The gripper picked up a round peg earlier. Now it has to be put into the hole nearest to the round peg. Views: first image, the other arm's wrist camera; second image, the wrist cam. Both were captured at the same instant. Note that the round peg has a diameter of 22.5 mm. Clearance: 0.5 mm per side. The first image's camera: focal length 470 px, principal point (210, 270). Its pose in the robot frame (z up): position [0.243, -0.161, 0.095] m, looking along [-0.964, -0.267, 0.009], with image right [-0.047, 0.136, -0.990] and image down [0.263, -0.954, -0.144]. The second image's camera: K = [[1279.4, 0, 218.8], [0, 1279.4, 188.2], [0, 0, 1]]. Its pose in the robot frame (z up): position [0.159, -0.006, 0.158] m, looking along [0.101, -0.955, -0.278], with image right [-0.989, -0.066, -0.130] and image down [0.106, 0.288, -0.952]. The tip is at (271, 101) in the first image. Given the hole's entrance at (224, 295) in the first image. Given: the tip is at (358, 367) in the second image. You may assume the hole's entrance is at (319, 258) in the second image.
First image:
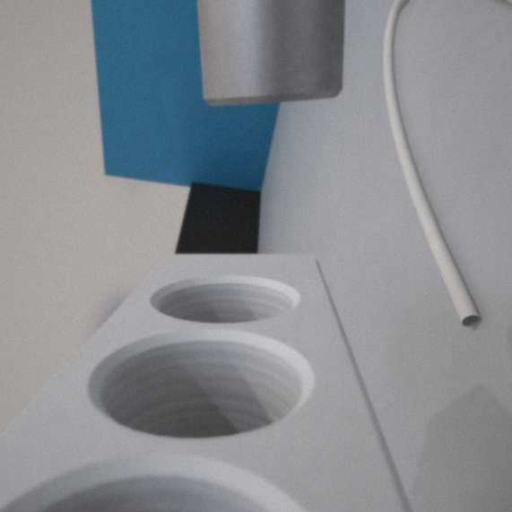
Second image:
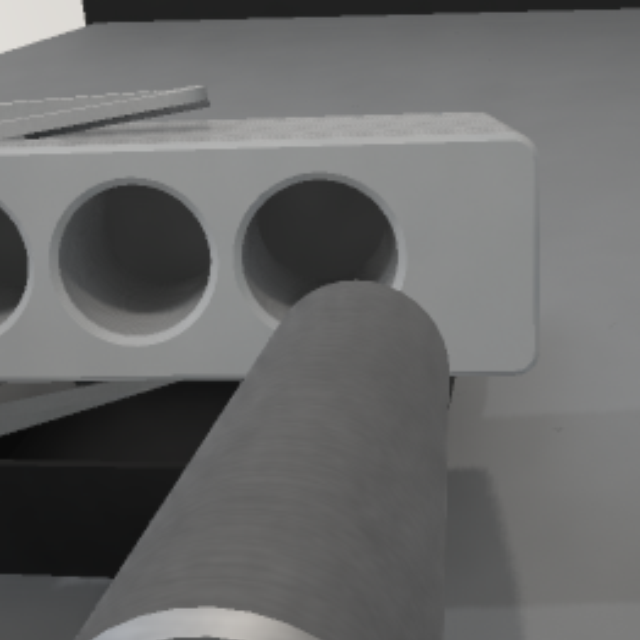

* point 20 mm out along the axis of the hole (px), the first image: (222, 179)
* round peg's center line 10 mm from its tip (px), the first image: (270, 34)
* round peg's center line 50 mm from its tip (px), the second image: (315, 505)
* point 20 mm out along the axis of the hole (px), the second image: (317, 285)
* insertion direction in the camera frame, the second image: [0.09, -0.13, 0.99]
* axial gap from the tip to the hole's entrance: 32.2 mm
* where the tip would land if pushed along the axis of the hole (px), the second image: (354, 310)
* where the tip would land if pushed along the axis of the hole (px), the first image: (270, 287)
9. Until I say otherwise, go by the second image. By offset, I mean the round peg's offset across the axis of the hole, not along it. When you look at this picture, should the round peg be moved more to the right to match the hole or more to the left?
left
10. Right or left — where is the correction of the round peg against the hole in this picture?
Left
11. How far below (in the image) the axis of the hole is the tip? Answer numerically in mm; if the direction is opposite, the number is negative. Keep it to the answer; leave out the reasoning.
+7.8
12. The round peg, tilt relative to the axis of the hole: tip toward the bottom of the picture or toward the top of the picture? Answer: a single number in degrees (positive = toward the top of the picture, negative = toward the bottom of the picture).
-1
